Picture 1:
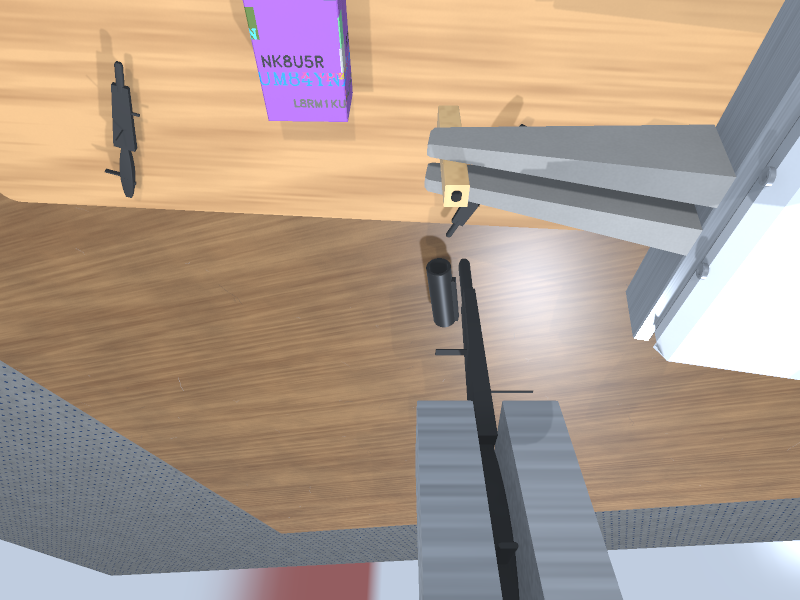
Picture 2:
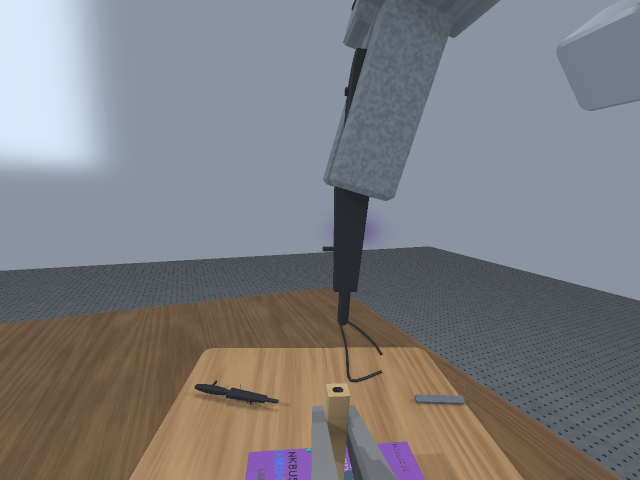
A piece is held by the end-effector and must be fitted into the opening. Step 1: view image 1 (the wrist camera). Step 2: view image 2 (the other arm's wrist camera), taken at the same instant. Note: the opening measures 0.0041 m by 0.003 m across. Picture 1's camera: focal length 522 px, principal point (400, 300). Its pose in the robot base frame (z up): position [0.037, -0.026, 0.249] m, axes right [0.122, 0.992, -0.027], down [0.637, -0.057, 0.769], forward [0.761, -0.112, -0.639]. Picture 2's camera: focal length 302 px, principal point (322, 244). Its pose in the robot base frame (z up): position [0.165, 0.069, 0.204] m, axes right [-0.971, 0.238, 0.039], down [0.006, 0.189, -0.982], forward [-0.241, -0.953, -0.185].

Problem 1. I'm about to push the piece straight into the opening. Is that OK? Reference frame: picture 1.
Yes. It's lined up and straight, so guide it straight in.
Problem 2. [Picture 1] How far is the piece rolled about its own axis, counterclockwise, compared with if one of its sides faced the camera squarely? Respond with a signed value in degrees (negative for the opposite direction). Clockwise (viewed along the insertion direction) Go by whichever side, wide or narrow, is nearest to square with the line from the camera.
-10
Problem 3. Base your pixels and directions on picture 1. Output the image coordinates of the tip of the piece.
(463, 262)
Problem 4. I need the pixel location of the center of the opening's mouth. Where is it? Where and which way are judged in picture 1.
(456, 196)
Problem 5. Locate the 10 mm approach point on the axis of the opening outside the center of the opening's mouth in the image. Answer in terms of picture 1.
(459, 219)
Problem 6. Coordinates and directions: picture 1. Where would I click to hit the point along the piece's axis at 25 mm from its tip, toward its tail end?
(472, 343)
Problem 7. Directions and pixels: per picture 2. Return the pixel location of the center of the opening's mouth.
(337, 389)
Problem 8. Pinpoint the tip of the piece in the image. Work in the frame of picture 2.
(342, 323)
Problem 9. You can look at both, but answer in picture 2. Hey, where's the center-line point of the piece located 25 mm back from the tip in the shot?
(347, 253)
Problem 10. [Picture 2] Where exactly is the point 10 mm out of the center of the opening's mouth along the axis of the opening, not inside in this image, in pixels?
(339, 365)
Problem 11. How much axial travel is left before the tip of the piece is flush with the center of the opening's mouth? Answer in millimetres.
25.9 mm
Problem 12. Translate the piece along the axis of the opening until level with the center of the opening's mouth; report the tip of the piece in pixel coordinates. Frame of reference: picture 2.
(337, 389)
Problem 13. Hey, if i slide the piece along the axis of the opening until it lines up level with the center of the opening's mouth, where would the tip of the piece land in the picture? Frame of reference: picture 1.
(456, 196)
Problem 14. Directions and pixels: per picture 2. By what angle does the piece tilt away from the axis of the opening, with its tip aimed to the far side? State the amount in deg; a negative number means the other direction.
0
